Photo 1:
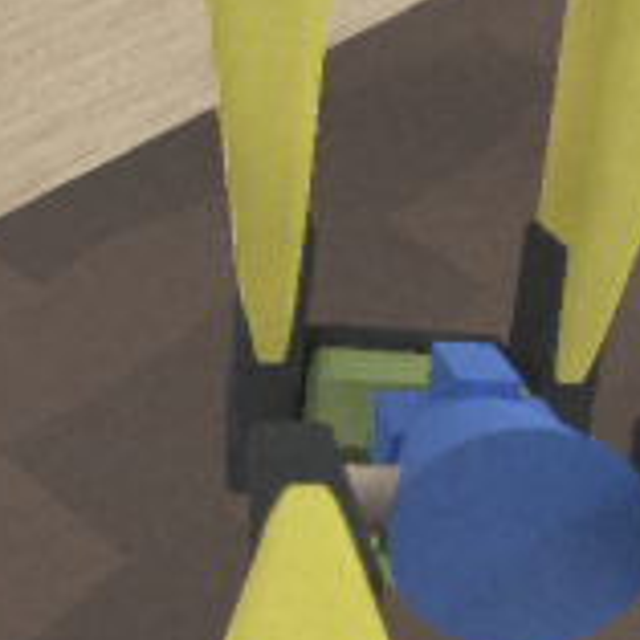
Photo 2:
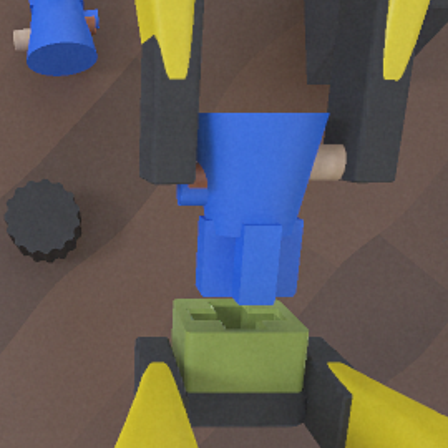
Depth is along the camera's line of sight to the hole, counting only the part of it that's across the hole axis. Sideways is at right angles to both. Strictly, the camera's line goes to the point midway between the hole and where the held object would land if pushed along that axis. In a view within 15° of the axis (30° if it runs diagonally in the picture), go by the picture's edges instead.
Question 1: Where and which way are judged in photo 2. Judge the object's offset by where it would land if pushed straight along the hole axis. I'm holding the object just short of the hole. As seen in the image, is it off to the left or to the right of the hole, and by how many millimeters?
To the right, 1.5 mm

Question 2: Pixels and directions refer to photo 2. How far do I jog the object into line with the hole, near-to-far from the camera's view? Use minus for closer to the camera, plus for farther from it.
+12.5 mm
